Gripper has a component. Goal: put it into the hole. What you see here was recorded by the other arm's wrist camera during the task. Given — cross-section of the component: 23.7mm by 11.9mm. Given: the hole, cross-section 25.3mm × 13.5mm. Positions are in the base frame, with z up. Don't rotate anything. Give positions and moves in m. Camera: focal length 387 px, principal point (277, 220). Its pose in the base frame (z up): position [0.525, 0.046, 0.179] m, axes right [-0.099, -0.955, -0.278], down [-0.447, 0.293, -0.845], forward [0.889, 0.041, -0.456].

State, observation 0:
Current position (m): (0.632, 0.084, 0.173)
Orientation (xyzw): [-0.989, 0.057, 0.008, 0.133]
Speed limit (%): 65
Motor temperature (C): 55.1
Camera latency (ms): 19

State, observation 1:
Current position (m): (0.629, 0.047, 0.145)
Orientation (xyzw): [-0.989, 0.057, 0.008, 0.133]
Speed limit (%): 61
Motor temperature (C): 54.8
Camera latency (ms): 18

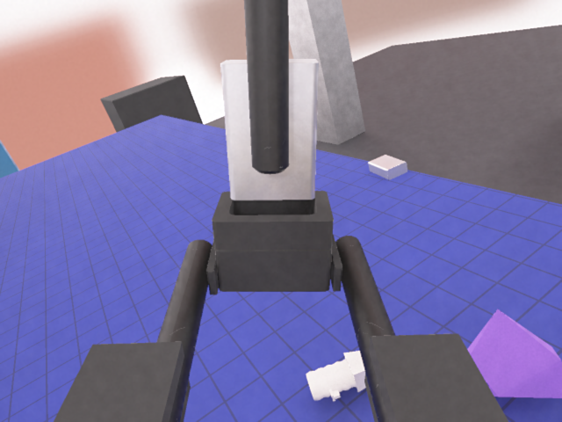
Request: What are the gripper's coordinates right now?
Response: (0.629, 0.047, 0.145)

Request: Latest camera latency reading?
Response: 18 ms

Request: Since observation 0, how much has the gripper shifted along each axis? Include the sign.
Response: (-0.003, -0.037, -0.028)

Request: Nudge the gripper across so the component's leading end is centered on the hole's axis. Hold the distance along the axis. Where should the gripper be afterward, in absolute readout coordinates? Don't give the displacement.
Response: (0.629, 0.047, 0.145)
